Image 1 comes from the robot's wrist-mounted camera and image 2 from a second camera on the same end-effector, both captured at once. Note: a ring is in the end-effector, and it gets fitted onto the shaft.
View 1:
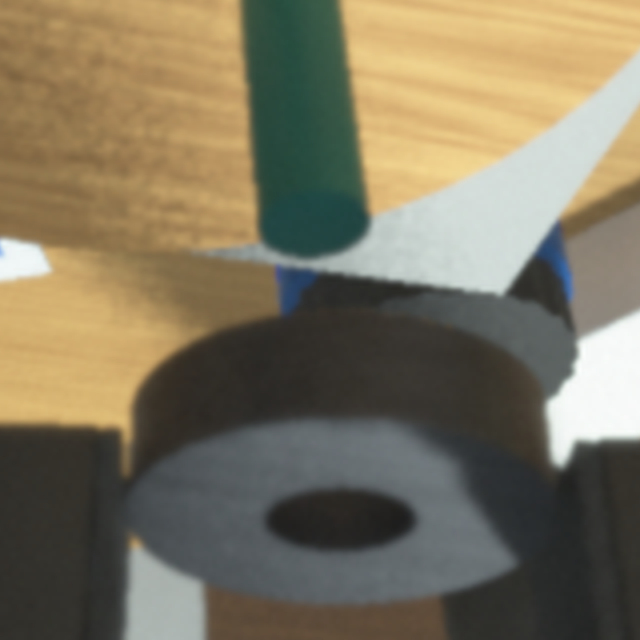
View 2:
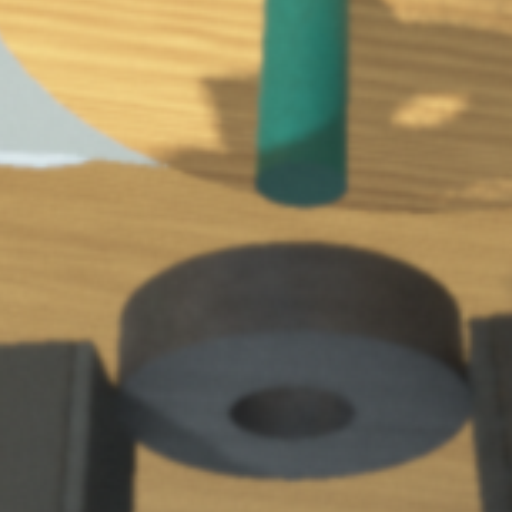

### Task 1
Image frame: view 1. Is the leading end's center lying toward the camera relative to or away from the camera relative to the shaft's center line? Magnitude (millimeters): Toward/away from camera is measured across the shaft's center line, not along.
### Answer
2.2 mm away
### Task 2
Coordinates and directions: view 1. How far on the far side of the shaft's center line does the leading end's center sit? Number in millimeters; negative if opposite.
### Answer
+2.2
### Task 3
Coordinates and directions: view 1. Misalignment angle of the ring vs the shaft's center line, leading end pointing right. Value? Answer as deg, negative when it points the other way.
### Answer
+4
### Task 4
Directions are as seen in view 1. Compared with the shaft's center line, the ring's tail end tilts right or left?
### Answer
Left
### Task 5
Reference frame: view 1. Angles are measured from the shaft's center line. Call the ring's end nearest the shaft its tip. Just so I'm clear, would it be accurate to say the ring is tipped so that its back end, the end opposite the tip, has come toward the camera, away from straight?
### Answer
No
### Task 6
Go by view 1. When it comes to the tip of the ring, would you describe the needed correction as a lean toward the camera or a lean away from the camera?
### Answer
Away
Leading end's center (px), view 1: (337, 415)
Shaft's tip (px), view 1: (314, 225)
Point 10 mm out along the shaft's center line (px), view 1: (326, 338)
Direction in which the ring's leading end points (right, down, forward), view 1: [0.02, -0.78, 0.63]
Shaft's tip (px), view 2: (300, 185)
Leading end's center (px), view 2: (289, 326)
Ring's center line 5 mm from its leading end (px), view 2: (290, 381)
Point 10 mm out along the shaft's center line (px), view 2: (298, 284)
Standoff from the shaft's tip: 14.9 mm
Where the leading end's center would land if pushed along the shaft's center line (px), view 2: (294, 173)
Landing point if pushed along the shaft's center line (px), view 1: (318, 242)
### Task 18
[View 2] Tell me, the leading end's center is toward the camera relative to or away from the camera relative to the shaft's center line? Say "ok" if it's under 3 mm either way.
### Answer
ok
